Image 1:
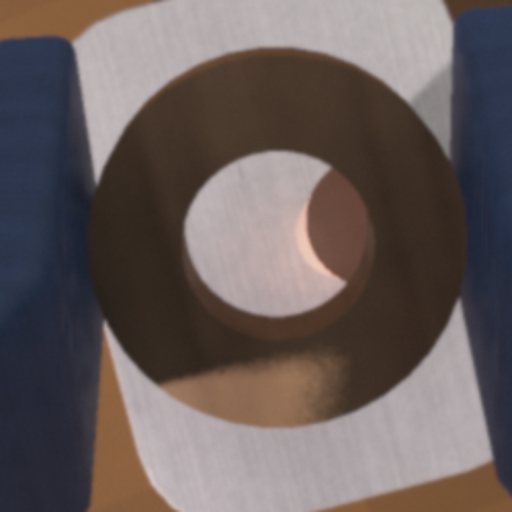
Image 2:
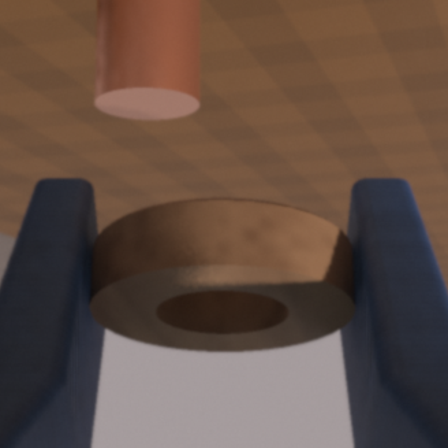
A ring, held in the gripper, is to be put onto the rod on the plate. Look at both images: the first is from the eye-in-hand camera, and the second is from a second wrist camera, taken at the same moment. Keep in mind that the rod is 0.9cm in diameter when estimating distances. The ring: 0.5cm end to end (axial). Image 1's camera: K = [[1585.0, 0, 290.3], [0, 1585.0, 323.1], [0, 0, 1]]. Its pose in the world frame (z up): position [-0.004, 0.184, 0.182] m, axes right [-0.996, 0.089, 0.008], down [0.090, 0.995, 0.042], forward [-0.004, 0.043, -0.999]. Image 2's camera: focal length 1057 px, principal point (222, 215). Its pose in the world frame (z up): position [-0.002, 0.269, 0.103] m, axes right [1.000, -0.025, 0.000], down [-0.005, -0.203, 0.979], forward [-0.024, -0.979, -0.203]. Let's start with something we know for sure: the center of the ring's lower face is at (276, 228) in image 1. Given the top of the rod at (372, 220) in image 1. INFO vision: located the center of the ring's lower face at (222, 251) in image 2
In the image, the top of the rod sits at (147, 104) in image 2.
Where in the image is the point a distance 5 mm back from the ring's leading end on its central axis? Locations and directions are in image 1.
(278, 245)
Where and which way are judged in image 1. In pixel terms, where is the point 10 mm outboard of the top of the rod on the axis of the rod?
(381, 217)
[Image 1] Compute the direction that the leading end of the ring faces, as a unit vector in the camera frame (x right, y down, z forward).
[-0.03, -0.26, 0.97]
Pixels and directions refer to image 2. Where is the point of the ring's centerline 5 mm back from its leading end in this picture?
(222, 308)
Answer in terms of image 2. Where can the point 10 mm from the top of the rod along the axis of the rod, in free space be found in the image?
(145, 219)
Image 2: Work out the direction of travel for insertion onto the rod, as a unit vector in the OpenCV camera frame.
[0.00, -0.98, 0.20]
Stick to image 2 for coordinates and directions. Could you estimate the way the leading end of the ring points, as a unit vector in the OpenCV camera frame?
[0.01, -0.91, 0.41]
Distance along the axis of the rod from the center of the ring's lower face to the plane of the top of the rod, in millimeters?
12.7 mm
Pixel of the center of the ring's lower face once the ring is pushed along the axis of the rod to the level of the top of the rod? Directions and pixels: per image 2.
(222, 103)
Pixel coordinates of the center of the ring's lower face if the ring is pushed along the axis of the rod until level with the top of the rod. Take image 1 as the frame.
(276, 231)
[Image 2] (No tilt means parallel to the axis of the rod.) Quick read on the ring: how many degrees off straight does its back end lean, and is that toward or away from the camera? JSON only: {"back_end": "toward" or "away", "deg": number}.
{"back_end": "toward", "deg": 12}
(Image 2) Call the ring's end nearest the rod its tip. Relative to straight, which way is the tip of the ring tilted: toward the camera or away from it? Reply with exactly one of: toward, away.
away
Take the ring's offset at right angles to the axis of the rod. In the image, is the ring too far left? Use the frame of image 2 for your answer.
No
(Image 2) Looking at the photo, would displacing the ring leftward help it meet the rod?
Yes
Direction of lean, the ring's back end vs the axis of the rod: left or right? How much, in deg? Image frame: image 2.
Left, 1°
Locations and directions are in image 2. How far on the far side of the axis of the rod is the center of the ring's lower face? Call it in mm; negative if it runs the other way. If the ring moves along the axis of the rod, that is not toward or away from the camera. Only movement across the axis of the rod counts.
-0.5
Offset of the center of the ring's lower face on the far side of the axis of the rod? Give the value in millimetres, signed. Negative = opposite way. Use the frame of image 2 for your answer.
-0.5
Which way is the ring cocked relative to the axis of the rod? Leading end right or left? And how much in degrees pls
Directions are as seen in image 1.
Left, 1°
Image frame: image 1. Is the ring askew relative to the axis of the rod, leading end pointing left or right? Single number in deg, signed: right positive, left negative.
-1
